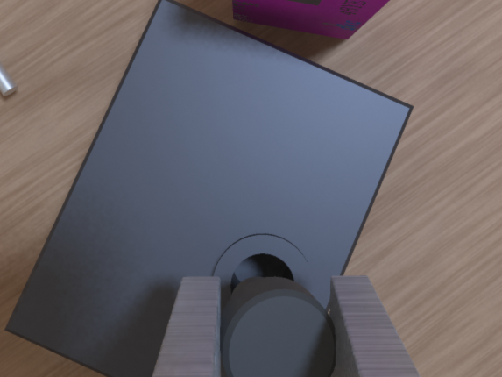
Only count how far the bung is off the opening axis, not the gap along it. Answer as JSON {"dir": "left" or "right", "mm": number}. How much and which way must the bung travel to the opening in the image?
{"dir": "right", "mm": 1.9}
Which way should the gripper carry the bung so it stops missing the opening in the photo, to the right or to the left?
It should carry it to the right.
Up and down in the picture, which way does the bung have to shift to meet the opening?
Up
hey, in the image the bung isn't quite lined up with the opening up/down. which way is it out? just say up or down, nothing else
down
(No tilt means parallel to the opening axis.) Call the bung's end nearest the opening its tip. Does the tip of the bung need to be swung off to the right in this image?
Yes.
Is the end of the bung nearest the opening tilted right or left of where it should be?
left
